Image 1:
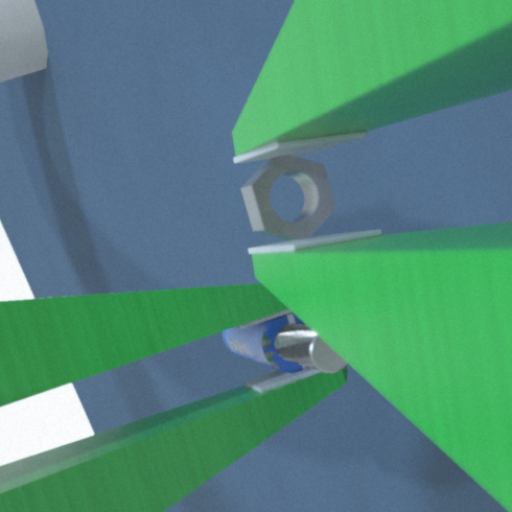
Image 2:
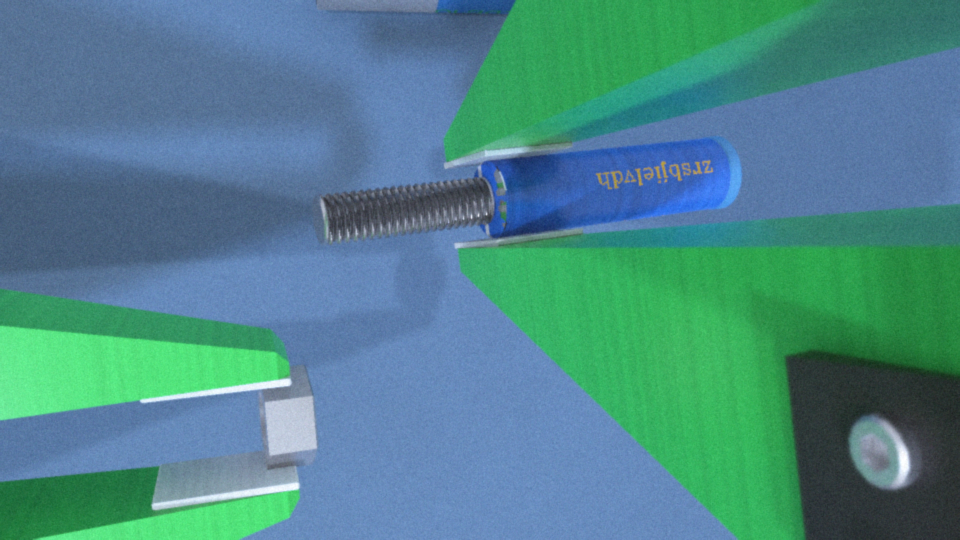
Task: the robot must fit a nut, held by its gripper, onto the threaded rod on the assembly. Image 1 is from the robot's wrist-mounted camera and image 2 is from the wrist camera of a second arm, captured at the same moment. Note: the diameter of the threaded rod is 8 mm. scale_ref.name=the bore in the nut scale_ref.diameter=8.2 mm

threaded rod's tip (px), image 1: (331, 351)
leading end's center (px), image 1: (281, 199)
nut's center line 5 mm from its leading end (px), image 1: (290, 197)
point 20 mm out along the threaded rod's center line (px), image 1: (368, 359)
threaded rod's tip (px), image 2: (318, 220)
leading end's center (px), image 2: (310, 414)
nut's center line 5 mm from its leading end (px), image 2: (275, 419)
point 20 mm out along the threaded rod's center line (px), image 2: (178, 237)
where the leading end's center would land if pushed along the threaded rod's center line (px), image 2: (347, 406)
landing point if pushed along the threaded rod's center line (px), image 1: (273, 202)
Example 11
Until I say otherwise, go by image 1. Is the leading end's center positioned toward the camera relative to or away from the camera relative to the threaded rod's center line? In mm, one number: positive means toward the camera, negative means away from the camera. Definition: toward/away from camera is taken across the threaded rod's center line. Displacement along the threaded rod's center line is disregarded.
9.2
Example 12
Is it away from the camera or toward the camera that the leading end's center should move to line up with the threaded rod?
away
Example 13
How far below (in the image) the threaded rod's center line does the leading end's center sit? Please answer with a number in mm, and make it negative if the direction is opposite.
-26.5
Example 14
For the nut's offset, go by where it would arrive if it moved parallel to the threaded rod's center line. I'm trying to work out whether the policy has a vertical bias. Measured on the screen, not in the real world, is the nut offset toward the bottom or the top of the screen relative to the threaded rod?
Top
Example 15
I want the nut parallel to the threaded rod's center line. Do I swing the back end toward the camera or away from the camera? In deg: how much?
toward, 4 degrees
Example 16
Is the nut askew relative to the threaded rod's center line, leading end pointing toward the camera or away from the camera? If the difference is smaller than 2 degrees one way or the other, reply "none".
toward
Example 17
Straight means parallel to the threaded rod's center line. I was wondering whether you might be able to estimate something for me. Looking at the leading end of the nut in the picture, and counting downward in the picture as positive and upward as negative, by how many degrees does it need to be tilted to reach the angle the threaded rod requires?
+2°
